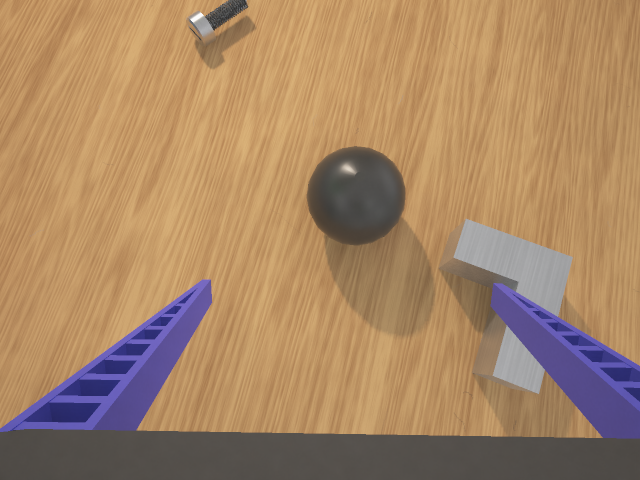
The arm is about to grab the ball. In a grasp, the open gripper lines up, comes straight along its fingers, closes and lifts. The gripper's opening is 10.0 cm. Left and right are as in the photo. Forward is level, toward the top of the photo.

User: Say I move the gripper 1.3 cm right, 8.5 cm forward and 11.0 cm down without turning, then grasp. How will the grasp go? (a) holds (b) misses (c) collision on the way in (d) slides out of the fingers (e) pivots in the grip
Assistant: a

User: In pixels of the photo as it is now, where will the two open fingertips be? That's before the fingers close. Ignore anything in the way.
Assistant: (282, 186) and (434, 187)

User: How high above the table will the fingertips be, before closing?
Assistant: 1.7 cm

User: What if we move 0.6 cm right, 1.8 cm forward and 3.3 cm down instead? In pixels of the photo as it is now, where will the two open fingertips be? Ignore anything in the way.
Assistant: (246, 260) and (472, 263)

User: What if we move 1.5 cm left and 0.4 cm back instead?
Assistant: (167, 303) and (449, 306)

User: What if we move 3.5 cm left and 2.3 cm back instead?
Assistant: (105, 359) and (395, 363)

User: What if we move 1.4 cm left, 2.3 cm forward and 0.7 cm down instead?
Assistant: (183, 235) and (441, 238)

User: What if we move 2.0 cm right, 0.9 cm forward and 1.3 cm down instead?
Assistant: (272, 273) and (527, 276)

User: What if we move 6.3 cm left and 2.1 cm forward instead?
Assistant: (46, 235) and (315, 238)

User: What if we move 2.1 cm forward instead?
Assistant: (215, 234) and (486, 238)
